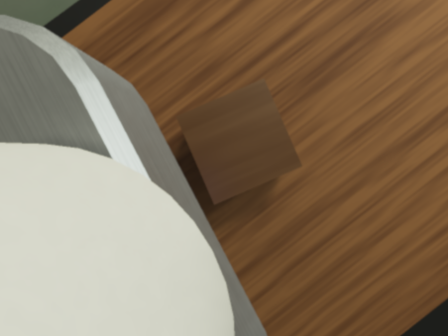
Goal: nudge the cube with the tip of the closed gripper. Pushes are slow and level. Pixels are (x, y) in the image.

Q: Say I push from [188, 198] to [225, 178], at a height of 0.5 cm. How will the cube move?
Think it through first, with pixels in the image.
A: In the image, it goes mostly right.
The center of mass is at [239, 142].
The push's line passes below the center of mass.
Pushing right, below the center of mass, turns it counterclockwise.
Answer: It slides, and turns counterclockwise by about 15° (seen from above).
